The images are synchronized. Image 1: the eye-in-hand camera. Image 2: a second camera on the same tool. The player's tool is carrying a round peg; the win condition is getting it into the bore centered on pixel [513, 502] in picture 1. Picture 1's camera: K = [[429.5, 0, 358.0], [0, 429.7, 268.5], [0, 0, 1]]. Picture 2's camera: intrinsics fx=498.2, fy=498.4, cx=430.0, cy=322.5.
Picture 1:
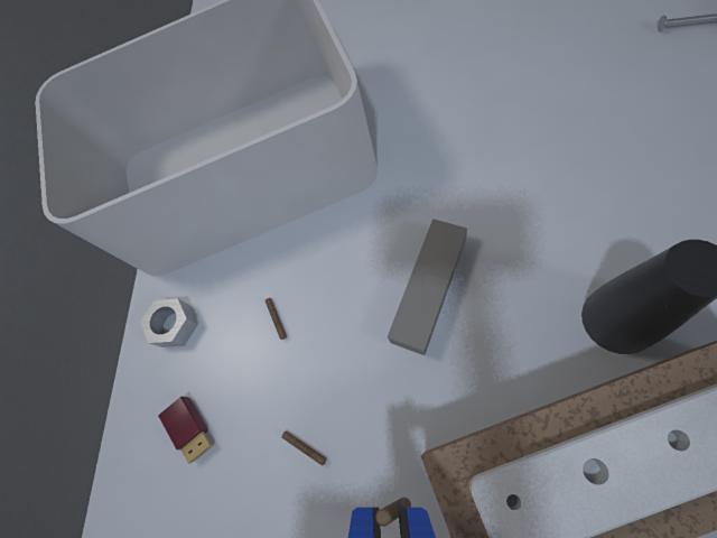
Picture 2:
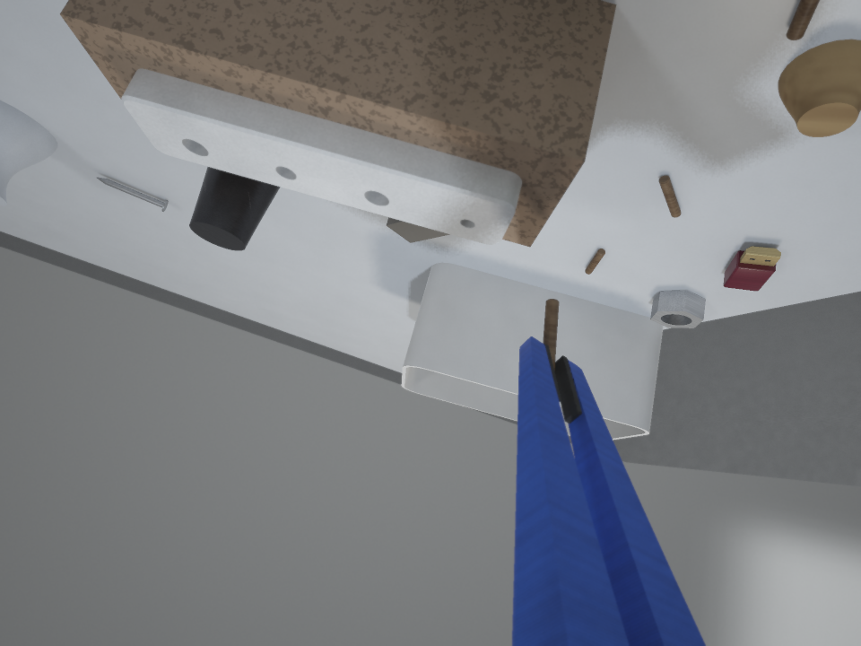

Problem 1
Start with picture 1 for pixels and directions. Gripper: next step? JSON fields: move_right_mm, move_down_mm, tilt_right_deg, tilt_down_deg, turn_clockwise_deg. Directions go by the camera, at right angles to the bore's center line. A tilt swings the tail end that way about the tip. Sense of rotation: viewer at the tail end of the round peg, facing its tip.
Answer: {"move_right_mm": 35.4, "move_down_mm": 0.1, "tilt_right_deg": 9, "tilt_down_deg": 0, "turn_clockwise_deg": 0}
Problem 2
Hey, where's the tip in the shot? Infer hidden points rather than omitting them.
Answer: (405, 504)
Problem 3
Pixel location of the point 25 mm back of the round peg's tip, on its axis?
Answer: (384, 516)
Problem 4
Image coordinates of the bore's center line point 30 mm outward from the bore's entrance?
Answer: (531, 518)
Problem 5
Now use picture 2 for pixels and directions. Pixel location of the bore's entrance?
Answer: (467, 223)
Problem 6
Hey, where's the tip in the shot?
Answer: (552, 300)
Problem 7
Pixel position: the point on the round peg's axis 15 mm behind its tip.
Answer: (549, 345)
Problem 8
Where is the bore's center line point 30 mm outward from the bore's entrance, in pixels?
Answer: (443, 313)
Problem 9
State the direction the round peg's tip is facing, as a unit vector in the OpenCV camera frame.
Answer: [0.12, -0.96, 0.24]
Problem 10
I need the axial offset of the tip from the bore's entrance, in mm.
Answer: 11.6 mm
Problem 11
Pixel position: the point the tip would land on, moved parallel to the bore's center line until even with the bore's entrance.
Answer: (559, 268)
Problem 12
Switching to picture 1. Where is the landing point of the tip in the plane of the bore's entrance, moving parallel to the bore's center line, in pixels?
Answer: (407, 499)
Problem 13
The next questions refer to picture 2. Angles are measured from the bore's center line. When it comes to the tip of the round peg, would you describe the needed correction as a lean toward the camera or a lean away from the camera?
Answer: Away
